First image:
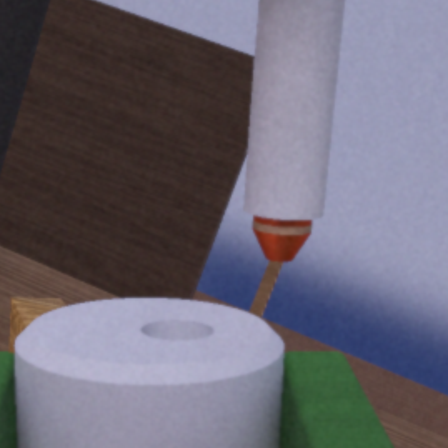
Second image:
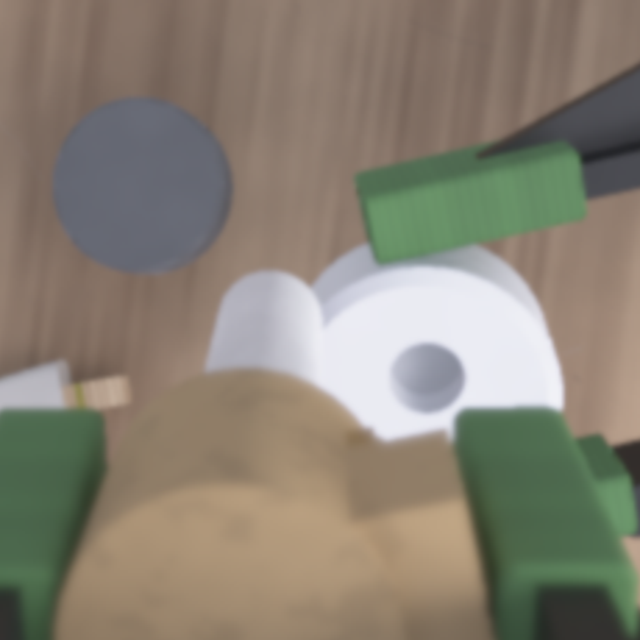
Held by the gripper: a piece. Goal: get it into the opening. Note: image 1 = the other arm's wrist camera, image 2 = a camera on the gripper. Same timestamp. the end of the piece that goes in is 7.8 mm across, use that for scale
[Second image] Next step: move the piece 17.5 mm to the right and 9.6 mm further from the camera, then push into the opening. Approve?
No. Swing the piece's tail end 2° to the left and 3° further from the camera, pivoting on its tip. Then make that move, and push it straight in.
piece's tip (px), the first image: (279, 258)
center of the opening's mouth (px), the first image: (177, 329)
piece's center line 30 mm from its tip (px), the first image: (299, 23)
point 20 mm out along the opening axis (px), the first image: (180, 159)
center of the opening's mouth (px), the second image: (427, 378)
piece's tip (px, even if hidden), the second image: (271, 303)
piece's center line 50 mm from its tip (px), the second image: (249, 489)
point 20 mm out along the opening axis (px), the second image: (432, 451)
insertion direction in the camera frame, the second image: [0.05, -0.34, 0.94]
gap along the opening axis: 5.9 mm
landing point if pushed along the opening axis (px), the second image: (276, 287)
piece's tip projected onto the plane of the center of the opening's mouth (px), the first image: (277, 301)
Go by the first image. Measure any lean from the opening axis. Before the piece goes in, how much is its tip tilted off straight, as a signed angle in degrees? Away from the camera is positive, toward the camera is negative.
+3°
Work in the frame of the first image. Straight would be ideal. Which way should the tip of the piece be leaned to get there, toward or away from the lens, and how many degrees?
Toward the lens, 3°
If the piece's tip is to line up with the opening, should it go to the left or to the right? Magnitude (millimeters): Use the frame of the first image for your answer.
left, 12.5 mm
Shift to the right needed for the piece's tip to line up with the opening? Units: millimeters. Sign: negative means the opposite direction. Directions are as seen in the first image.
-12.5
